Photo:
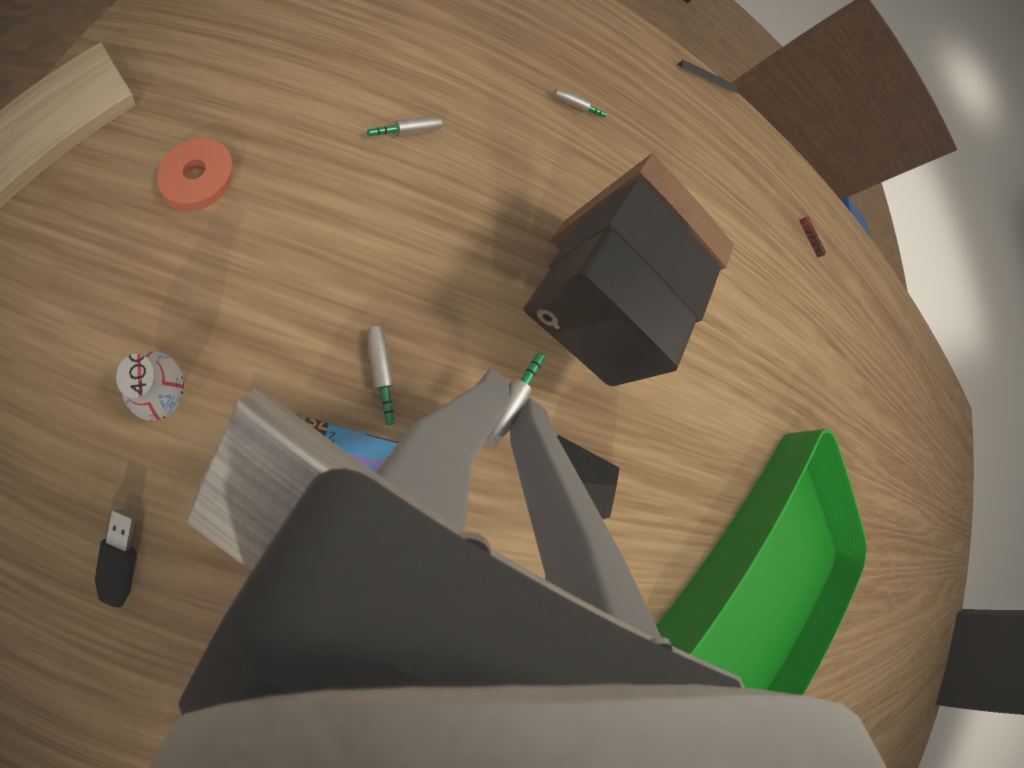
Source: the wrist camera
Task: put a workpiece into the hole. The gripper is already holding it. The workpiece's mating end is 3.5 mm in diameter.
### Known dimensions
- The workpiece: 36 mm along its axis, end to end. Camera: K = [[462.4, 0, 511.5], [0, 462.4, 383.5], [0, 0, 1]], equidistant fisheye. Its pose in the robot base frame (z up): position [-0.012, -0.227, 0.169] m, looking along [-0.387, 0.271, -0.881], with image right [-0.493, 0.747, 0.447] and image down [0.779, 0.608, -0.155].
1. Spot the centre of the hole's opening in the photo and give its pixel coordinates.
[547, 317]

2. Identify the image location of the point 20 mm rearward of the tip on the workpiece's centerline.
[512, 401]

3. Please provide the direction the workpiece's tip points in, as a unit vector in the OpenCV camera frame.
[0.49, -0.77, 0.41]

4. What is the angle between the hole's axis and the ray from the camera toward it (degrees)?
57.9

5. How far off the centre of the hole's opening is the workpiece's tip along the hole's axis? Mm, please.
16.3 mm

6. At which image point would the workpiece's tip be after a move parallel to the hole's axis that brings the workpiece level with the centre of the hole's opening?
[562, 320]

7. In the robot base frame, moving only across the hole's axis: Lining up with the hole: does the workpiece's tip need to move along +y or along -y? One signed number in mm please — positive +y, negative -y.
-3.8

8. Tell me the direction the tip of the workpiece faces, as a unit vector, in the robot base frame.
[-1.00, 0.01, -0.03]

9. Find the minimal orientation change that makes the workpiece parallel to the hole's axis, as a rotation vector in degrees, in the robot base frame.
[0, 1, 0]

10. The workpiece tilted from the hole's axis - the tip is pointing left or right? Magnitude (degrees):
0.1° left

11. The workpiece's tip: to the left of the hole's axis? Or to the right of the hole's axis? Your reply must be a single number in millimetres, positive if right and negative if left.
5.2

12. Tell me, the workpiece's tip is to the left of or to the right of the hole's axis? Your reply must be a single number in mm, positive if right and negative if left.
5.2

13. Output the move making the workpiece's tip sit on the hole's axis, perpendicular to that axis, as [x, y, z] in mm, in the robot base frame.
[0.0, -3.8, -5.2]

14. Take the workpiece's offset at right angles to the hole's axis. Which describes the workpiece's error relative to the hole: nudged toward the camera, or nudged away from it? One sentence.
It's nudged toward the camera.

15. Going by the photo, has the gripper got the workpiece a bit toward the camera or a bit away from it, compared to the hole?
A bit toward the camera, 3.8 mm.

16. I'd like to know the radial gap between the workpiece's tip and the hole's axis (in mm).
6.4
